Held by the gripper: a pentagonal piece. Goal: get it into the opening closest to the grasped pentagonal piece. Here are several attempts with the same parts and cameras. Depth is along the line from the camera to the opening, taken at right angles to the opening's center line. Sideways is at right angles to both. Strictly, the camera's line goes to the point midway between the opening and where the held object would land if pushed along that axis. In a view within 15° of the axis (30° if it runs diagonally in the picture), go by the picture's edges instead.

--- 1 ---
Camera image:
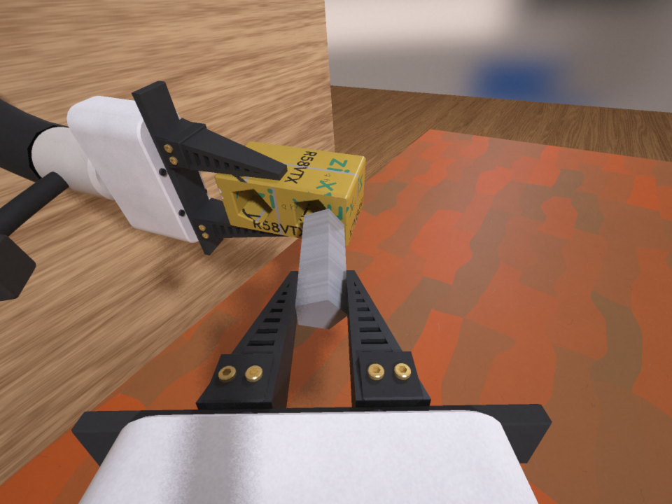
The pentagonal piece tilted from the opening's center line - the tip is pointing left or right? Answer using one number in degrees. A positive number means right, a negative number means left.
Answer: -15
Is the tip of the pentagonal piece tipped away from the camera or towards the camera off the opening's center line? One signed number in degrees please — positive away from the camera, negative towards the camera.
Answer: 6
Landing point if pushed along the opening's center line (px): (325, 219)

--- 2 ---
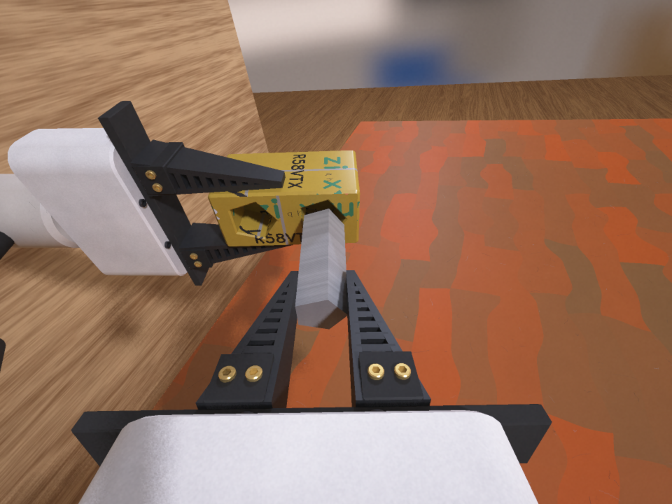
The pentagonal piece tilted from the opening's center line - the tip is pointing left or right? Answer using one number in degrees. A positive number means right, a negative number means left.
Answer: 0
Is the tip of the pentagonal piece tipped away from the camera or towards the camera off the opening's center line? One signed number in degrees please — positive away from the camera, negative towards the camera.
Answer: 0
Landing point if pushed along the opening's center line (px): (322, 222)

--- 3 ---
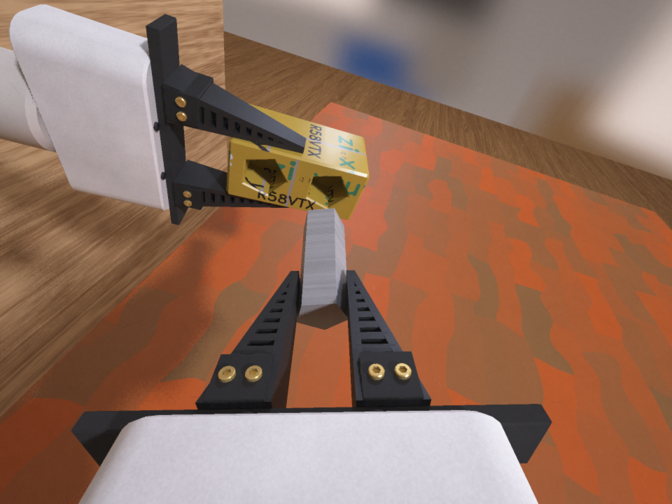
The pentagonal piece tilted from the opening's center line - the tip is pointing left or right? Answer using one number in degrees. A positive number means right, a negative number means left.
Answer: 0
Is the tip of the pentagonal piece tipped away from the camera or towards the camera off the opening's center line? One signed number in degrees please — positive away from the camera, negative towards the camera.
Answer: 1
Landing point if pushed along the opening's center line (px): (323, 192)

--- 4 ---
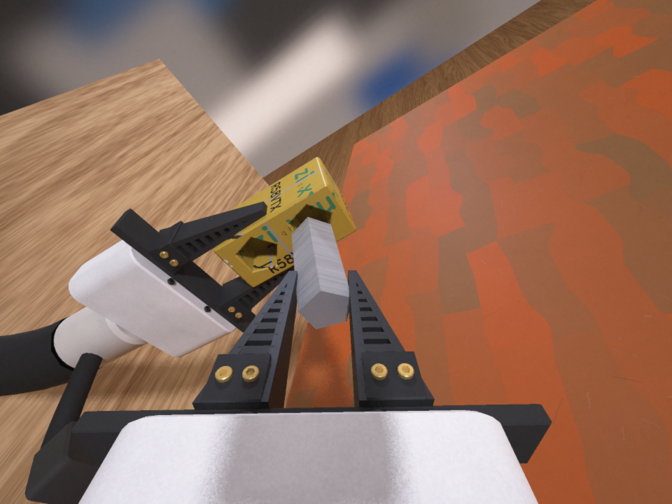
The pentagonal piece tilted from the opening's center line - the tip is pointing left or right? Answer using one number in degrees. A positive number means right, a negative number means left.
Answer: 0
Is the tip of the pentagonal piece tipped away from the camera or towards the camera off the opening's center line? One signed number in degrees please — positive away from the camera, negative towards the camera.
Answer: 0
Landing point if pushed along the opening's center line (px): (311, 226)

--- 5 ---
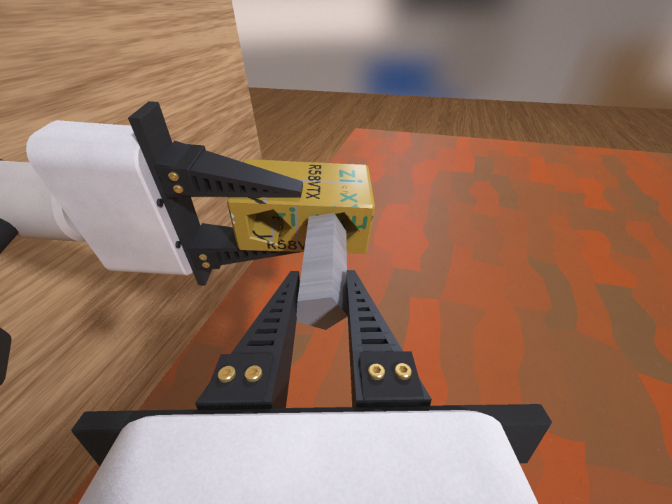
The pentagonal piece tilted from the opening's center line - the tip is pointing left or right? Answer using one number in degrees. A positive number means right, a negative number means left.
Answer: 1
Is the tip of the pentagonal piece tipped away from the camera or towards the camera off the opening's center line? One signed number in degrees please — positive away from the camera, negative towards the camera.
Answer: 4
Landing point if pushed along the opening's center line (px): (325, 225)

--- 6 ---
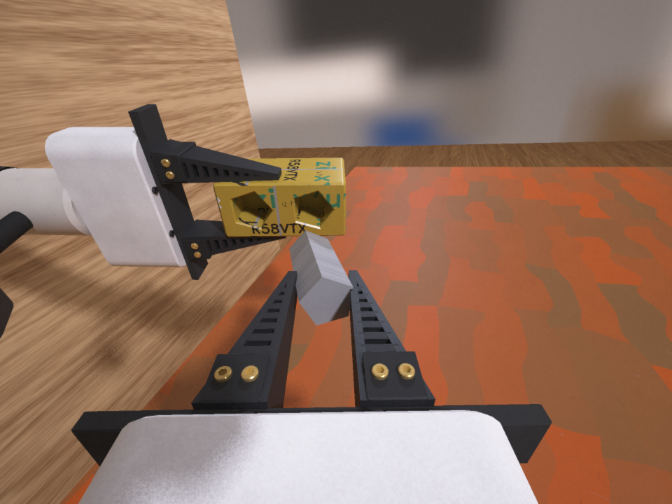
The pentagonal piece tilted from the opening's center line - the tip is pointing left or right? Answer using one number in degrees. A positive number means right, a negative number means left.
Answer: -9
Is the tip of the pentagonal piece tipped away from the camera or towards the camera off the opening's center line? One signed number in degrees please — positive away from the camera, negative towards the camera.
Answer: 15
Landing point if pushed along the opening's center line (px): (312, 226)

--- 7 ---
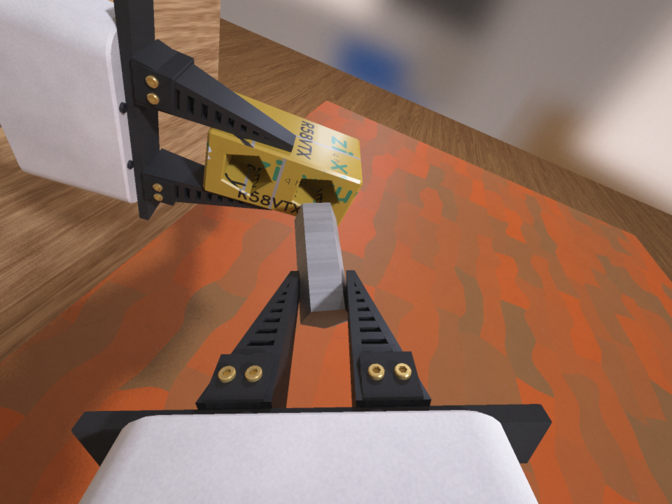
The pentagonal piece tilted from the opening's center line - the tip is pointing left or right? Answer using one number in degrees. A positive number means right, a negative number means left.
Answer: -8
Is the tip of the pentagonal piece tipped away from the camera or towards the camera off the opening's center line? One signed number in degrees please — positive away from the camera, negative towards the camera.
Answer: -7
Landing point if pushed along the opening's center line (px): (316, 200)
